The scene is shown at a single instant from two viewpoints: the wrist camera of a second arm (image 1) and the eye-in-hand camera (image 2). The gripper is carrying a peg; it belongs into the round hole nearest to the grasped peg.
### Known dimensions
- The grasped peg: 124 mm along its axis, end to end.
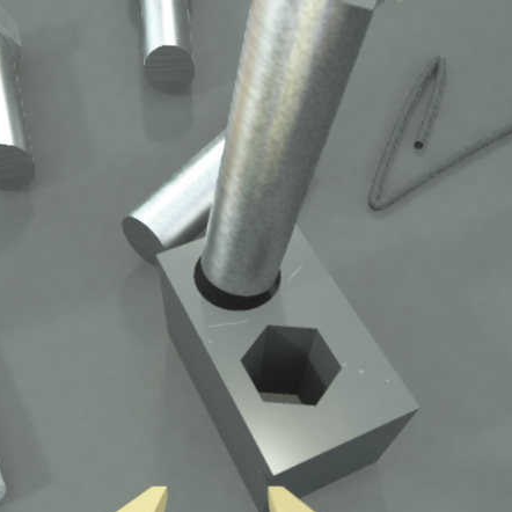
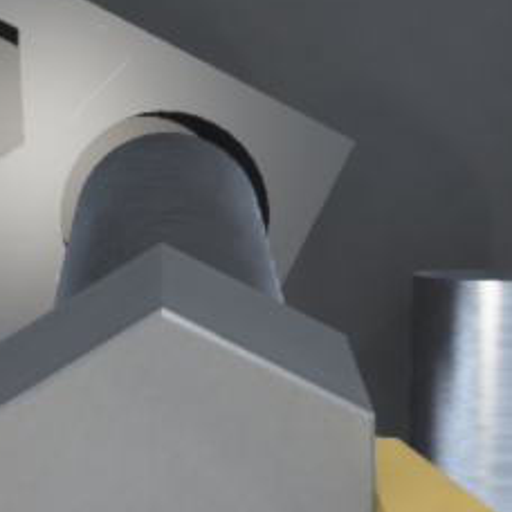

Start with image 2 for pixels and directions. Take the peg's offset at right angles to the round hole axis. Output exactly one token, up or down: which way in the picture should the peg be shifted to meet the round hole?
up
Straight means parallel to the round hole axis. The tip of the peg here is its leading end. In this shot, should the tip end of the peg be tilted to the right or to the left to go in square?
It should be tilted to the left.
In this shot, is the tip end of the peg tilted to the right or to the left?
It's tilted to the right.
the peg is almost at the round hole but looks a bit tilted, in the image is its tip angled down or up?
its tip is angled up.
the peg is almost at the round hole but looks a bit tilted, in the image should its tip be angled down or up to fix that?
its tip should be angled down.
